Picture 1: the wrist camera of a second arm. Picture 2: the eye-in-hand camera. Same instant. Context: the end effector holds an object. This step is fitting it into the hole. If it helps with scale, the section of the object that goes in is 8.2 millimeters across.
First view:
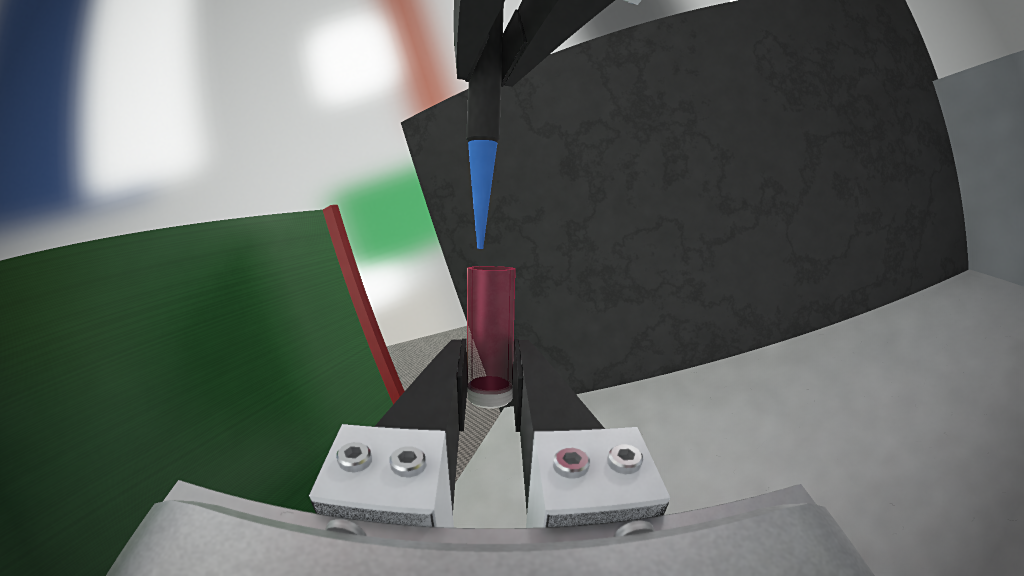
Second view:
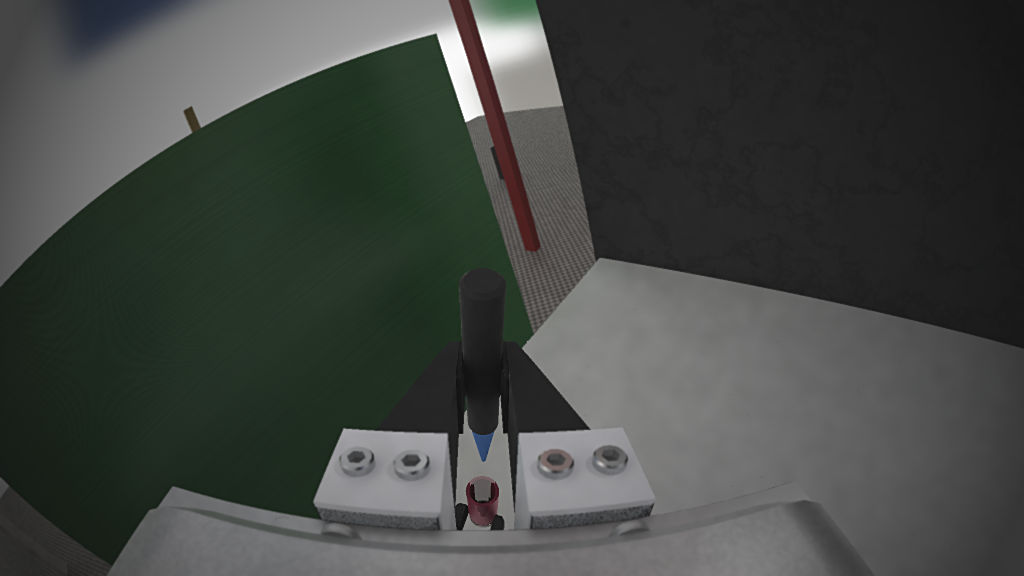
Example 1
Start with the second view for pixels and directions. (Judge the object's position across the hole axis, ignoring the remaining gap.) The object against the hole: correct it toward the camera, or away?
toward the camera

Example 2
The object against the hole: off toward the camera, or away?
away

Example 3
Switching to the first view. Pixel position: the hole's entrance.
(491, 268)

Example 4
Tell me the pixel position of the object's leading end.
(480, 248)

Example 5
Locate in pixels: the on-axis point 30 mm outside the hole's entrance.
(493, 151)

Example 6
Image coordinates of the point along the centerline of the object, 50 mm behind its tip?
(485, 78)

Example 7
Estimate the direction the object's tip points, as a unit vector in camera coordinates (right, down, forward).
[-0.02, 0.99, 0.14]

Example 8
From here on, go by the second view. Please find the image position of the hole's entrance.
(482, 491)

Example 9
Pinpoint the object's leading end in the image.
(483, 459)

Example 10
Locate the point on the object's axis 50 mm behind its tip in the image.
(482, 388)

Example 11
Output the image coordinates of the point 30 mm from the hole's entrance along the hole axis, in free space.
(481, 461)

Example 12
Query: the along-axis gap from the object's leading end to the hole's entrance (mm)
4.5 mm

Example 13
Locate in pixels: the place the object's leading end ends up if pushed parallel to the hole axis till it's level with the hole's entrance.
(483, 464)

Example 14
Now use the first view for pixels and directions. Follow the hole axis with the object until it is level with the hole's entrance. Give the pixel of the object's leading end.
(480, 264)
